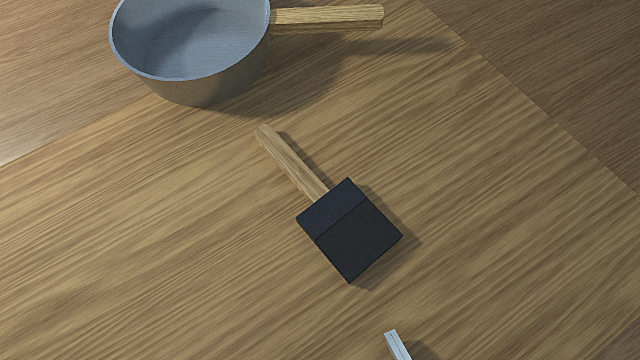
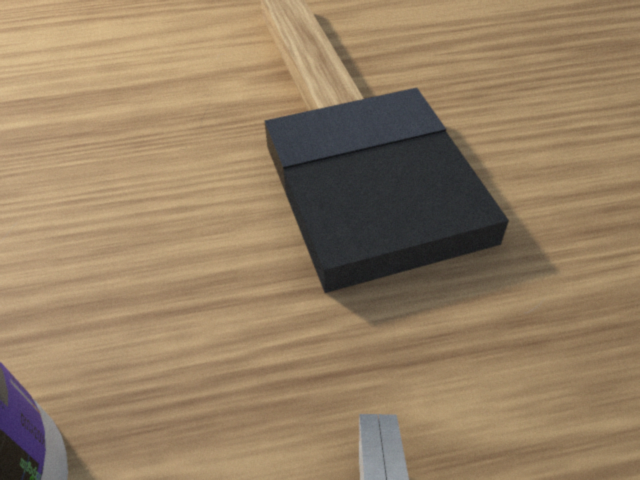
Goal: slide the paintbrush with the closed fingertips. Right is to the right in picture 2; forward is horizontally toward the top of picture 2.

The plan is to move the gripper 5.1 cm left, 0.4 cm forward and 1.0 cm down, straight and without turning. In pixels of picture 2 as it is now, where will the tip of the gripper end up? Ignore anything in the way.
(180, 437)

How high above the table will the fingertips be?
-0.2 cm

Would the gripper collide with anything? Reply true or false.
true

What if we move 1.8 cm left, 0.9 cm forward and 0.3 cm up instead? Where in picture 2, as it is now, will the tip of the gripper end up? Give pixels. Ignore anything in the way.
(302, 396)

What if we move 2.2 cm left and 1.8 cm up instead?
(284, 407)
